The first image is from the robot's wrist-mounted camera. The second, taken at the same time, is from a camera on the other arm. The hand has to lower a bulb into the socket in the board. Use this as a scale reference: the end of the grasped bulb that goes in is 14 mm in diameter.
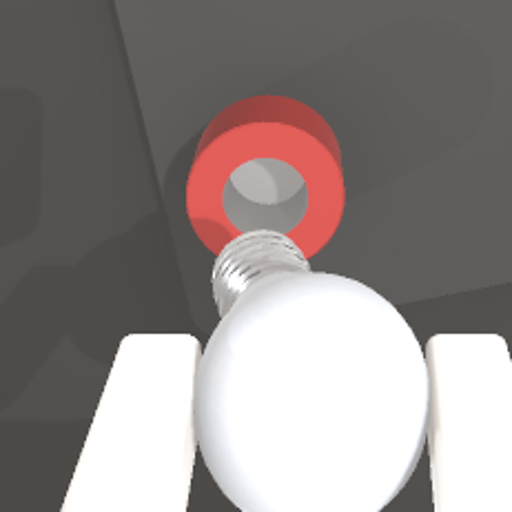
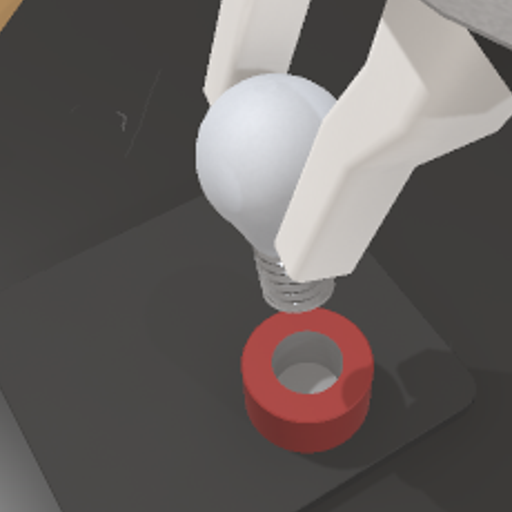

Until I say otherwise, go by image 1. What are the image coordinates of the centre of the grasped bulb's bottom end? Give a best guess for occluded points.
x=257, y=272

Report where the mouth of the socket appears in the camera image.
x=265, y=198

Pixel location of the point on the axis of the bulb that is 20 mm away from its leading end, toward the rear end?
x=290, y=347

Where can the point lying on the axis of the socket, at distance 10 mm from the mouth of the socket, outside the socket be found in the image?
x=263, y=224

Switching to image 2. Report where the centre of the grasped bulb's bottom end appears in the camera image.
x=298, y=288

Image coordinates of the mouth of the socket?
x=307, y=361

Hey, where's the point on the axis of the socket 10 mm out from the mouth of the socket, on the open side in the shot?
x=307, y=337

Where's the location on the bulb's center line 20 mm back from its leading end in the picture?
x=284, y=205

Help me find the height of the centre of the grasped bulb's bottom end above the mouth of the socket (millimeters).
29.1

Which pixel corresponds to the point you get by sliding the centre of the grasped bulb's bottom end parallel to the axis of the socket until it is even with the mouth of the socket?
x=299, y=364

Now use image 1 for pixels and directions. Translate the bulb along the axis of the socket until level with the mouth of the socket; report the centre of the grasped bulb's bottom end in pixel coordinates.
x=265, y=188

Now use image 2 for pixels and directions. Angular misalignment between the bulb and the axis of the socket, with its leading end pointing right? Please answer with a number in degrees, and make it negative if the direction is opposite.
6.8

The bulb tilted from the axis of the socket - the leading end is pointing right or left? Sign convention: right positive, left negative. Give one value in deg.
6.8

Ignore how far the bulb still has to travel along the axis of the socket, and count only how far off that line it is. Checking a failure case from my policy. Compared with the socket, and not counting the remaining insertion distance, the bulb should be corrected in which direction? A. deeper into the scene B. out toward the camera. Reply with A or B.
A

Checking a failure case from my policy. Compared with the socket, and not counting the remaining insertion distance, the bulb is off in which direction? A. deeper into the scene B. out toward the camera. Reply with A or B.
B

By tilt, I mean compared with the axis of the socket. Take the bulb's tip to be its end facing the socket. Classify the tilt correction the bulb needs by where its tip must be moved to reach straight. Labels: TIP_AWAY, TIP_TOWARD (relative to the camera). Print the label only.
TIP_AWAY

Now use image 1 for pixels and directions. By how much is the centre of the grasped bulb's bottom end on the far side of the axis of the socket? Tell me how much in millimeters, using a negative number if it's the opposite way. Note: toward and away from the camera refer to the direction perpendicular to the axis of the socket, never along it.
-1.9
